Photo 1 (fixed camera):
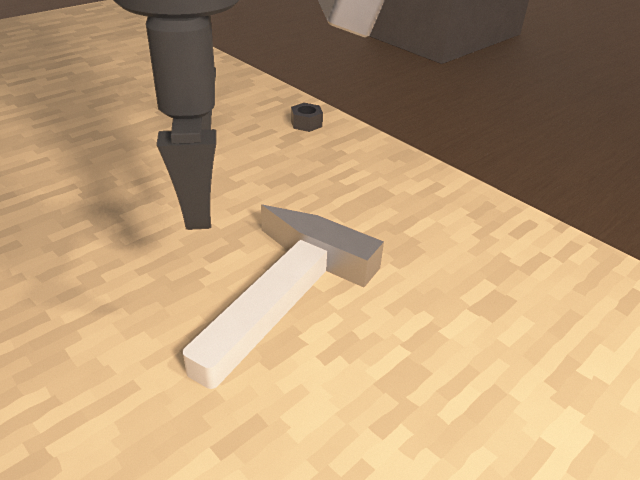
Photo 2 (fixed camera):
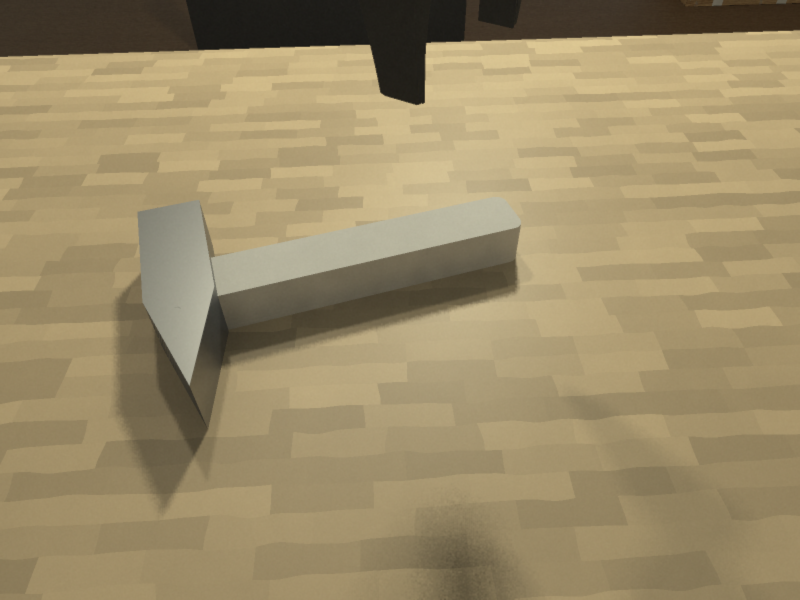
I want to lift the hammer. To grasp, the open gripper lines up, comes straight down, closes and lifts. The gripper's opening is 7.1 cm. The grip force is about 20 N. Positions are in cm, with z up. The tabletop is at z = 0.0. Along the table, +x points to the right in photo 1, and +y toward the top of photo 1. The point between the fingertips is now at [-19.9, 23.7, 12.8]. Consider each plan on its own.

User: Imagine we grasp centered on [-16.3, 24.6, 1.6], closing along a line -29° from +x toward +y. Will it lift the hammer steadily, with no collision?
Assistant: No

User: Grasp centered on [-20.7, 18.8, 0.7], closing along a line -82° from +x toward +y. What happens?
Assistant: It slips out as the fingers close.

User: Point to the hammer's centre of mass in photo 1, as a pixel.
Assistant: [321, 249]

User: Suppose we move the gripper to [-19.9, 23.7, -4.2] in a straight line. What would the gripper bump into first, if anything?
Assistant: The hammer

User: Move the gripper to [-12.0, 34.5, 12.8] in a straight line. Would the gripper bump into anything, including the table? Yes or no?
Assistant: No

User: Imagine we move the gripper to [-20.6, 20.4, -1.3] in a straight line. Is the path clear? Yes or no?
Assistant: No
